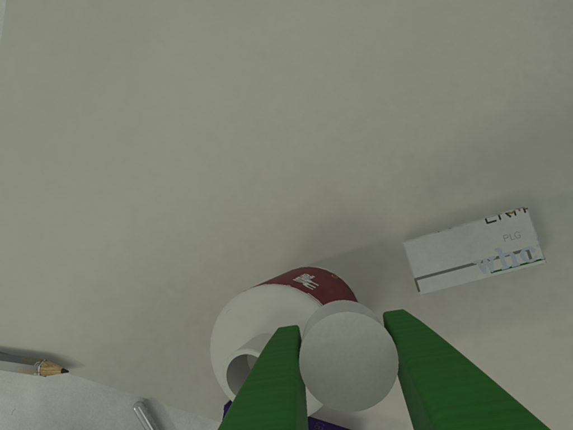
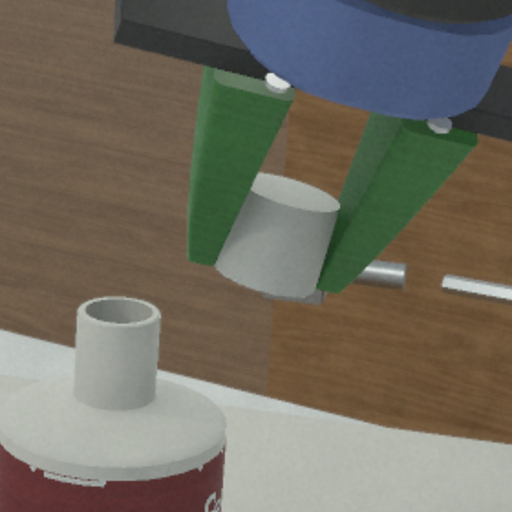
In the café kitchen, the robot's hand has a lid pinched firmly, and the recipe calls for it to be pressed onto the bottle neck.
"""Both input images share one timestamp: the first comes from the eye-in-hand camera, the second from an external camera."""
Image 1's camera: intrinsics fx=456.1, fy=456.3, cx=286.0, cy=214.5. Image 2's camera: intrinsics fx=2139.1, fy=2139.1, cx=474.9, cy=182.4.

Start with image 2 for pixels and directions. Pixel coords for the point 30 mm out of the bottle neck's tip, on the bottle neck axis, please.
(127, 175)
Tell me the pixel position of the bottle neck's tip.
(119, 311)
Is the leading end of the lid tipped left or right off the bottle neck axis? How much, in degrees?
11.7 deg left
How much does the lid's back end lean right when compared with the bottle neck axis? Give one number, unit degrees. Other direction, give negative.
11.7
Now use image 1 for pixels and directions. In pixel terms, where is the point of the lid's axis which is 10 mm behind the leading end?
(346, 350)
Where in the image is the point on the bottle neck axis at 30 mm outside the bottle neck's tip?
(203, 420)
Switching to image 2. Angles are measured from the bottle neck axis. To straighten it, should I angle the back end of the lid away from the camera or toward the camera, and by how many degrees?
Toward the camera, 2.3 degrees
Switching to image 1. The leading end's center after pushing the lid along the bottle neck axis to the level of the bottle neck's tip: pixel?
(346, 337)
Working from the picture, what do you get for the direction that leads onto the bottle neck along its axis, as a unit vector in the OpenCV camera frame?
[0.27, 0.00, 0.96]
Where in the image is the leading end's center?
(343, 341)
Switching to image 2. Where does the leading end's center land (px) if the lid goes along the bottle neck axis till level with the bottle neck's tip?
(262, 297)
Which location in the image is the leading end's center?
(264, 277)
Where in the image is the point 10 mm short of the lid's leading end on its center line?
(276, 234)
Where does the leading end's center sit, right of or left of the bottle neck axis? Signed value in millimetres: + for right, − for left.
30
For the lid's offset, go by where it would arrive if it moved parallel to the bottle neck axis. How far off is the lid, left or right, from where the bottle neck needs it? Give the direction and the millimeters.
30 mm right
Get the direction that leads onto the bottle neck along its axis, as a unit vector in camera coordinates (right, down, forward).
[-0.10, 0.95, 0.29]
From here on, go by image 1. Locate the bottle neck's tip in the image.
(248, 377)
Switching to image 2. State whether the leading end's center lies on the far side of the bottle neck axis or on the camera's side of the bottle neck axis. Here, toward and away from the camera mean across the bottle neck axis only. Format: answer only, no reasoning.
Far side
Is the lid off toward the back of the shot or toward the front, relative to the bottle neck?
Toward the back
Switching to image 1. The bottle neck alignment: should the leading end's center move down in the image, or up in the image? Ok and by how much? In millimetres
14 mm down
